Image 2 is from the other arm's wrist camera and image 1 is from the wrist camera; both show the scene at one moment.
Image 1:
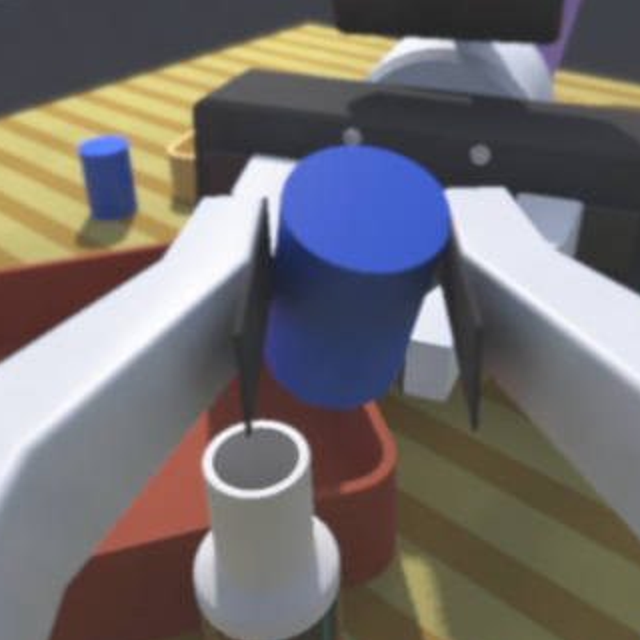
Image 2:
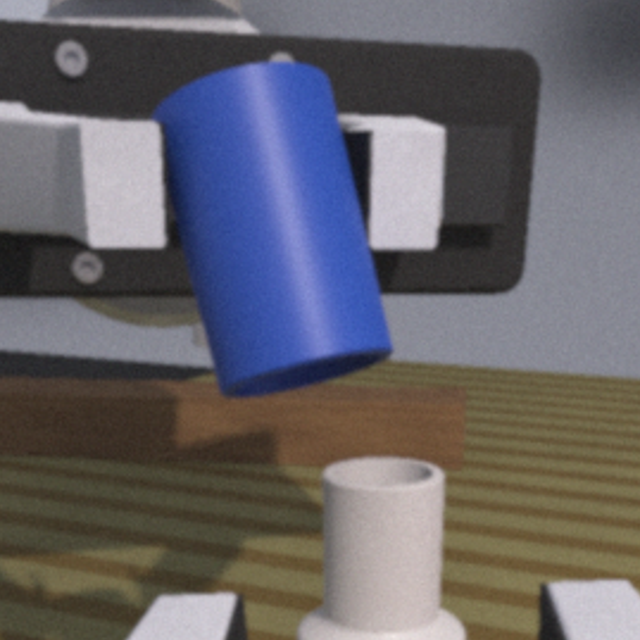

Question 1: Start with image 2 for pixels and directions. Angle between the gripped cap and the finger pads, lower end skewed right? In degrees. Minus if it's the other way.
10
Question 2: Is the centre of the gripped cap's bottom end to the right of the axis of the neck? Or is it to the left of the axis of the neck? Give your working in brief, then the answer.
Lower end at (307,375), neck at (383,471)
Gap along the axis ≈ 13.8 mm
Pushed straight on, it lands at (309,493)
Its miss has a component of 74.0 px left
Scale that way ≈ 8.09 px/mm
Offset = 74.0 / 8.09 = 9.1 mm
Answer: left
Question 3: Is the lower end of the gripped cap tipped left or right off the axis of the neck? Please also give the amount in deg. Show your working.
Lower end at (307,375)
30 mm back along its center line: (241,108)
If it were straight, that would be at (304,81)
The difference has a component of 68.3 px left
At about 9.34 px/mm, that's 68.3 / 9.34 = 7.3 mm
Its upper end leans asin(7.3 / 30) = 14° that way, so its lower end points right
Answer: 14° right
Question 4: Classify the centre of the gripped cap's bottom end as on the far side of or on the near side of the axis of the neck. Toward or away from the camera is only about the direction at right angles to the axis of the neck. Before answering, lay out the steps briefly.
Image 2: lower end at (307,375), neck at (383,471)
Image 1: lower end at (333,347), neck at (256,457)
Let g be the gap along the axis, d the offset away from image 2's camera, and s the offset to the right in image 2
s ≈ -9.2 mm
In image 2 it looks 10.7 mm out along the axis: 0.97 g + 0.25 d + 0.01 s = 10.7
In image 1 it looks 13.7 mm out along the axis: 0.72 g - 0.63 d + 0.29 s = 13.7
Solving: g = 13.8 mm, d = -10.2 mm
Answer: near side
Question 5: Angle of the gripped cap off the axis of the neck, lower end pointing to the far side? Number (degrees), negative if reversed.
-17
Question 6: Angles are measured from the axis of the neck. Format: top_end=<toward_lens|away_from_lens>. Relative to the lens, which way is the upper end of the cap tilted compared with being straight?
top_end=away_from_lens
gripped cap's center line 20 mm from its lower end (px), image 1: (353,259)
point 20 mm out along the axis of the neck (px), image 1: (244,345)
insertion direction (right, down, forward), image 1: [0.03, 0.89, 0.46]
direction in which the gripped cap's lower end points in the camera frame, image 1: [-0.13, 0.68, 0.73]
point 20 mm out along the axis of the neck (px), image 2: (385,310)
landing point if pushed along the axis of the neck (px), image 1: (335,420)
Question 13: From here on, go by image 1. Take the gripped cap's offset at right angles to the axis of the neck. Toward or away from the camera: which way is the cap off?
Away from the camera
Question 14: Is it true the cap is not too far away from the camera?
No
